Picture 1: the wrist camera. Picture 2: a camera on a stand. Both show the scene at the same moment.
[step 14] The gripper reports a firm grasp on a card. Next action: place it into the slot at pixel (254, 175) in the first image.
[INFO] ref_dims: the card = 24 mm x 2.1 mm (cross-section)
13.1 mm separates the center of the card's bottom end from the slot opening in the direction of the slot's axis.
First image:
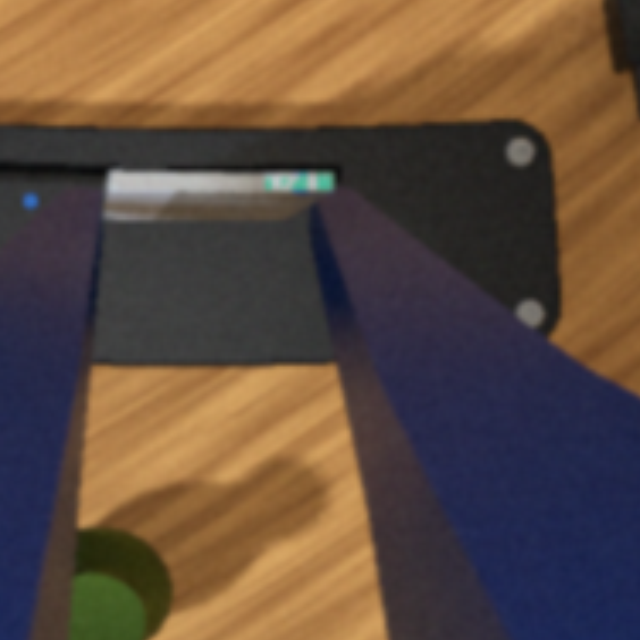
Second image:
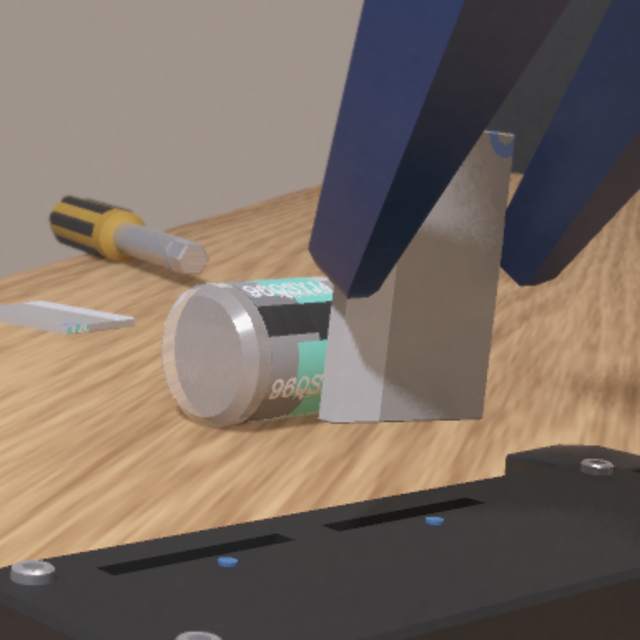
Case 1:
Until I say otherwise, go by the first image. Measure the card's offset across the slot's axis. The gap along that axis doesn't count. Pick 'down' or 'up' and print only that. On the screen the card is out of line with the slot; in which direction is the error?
down
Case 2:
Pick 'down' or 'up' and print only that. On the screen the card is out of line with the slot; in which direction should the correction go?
up
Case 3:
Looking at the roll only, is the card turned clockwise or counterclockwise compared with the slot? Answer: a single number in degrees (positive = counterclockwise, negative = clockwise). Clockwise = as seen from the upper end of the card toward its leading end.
0
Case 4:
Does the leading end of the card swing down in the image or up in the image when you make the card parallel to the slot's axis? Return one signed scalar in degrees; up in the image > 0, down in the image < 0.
0
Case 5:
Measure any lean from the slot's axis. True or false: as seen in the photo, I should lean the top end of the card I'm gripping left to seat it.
True
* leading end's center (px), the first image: [191, 213]
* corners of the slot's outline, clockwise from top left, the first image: [166, 165], [341, 163], [341, 183], [166, 185]
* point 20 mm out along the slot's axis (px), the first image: [266, 154]
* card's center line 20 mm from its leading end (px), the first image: [209, 195]
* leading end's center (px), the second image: [403, 420]
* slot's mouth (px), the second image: [406, 513]
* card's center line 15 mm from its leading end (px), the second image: [419, 281]
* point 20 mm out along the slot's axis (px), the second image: [416, 341]
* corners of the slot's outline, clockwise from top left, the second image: [320, 525], [466, 497], [486, 503], [339, 531]
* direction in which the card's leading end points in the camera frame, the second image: [-0.11, 0.99, 0.03]
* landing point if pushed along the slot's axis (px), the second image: [395, 539]
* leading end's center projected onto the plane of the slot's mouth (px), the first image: [188, 222]
